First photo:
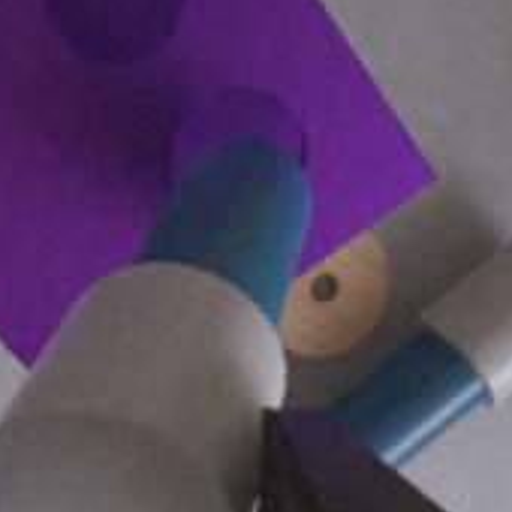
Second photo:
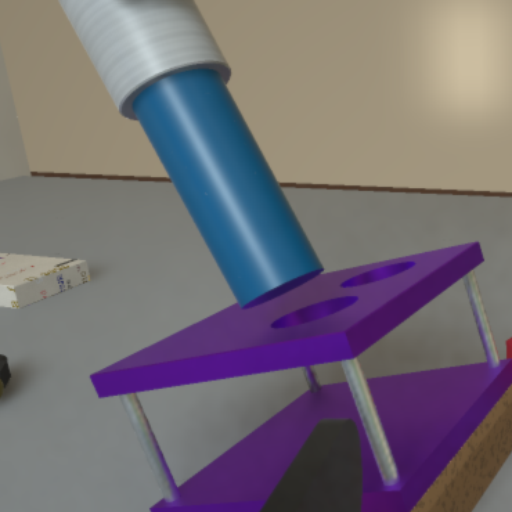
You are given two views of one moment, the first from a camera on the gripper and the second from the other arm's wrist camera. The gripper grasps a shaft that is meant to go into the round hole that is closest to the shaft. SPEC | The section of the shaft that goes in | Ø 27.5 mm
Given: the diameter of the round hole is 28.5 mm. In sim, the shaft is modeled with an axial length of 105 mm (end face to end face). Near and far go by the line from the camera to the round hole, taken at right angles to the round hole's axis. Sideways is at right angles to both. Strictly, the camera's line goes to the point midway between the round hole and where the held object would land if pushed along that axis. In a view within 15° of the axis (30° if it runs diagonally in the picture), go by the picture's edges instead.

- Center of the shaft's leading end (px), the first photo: [243, 203]
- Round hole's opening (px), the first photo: [238, 157]
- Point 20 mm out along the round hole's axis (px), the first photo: [249, 184]
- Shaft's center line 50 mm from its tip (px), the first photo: [193, 316]
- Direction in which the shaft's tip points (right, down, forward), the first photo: [0.26, -0.54, 0.80]
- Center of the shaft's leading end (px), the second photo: [283, 288]
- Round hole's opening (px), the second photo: [314, 311]
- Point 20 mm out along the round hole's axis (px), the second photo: [293, 250]
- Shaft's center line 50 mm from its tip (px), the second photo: [204, 141]
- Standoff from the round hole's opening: 1.0 cm
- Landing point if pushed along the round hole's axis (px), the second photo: [294, 319]
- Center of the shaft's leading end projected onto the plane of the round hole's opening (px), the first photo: [238, 189]
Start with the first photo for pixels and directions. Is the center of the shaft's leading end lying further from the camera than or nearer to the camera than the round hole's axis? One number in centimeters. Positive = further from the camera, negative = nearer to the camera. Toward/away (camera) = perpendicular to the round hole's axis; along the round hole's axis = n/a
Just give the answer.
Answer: 0.6
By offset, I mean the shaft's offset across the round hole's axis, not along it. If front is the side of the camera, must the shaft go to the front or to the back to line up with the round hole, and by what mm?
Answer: To the front, 6 mm.
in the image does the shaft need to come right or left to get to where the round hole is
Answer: right
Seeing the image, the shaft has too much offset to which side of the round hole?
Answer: The left
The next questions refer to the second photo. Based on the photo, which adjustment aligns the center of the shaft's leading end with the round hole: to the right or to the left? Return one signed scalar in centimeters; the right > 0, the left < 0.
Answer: 0.7
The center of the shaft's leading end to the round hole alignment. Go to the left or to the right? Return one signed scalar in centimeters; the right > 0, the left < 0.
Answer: 0.7
